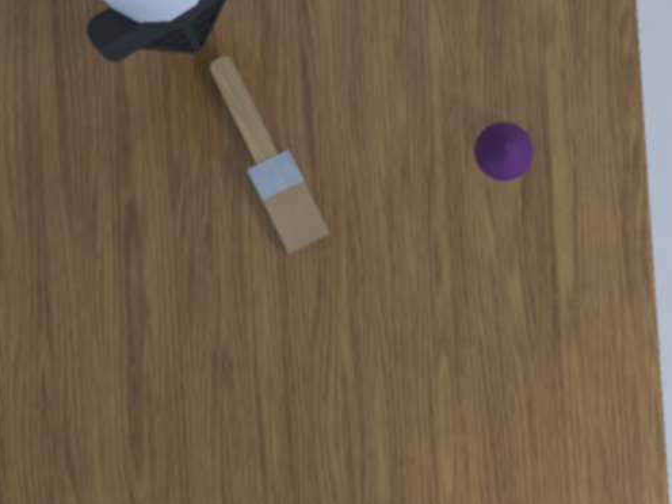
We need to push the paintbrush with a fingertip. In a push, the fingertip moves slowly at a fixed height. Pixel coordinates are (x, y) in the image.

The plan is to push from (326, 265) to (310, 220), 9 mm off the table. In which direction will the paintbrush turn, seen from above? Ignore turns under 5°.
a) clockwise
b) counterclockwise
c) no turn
c
